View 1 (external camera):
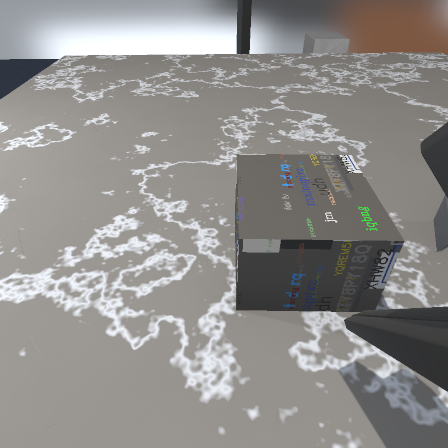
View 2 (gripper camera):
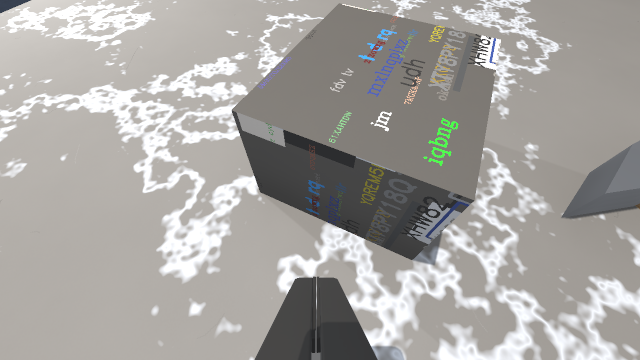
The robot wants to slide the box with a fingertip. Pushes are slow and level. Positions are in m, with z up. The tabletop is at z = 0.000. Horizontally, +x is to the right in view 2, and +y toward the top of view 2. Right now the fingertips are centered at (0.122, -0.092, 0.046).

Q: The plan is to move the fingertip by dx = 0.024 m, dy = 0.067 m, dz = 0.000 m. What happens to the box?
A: It slides along with almost no turn.

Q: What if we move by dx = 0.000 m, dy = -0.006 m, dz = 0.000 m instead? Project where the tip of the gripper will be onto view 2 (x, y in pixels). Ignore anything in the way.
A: (316, 301)

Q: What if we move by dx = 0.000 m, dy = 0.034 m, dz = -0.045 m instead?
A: (316, 236)

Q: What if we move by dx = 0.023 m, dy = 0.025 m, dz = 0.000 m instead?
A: (376, 213)
